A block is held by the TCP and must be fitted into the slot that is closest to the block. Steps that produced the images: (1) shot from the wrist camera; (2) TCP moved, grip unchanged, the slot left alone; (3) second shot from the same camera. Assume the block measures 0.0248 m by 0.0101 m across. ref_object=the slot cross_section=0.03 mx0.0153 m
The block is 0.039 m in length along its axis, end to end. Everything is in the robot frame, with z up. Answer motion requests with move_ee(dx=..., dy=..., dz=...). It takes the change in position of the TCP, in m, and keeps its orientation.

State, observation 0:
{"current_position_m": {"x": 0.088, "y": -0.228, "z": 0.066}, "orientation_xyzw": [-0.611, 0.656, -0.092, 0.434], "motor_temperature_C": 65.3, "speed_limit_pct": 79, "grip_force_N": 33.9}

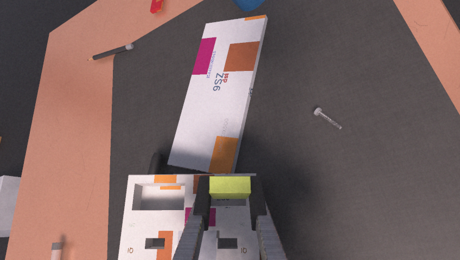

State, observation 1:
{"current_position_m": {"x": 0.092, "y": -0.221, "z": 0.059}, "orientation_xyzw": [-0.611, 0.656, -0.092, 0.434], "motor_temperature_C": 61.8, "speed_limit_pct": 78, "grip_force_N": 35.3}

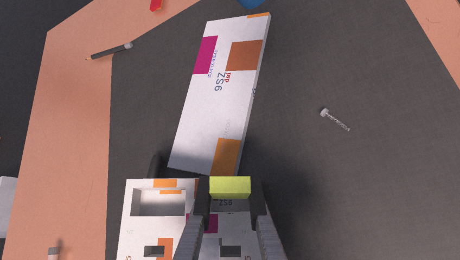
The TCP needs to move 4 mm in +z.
move_ee(dx=0.000, dy=0.000, dz=0.004)
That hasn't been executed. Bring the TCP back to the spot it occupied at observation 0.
move_ee(dx=-0.004, dy=-0.007, dz=0.007)
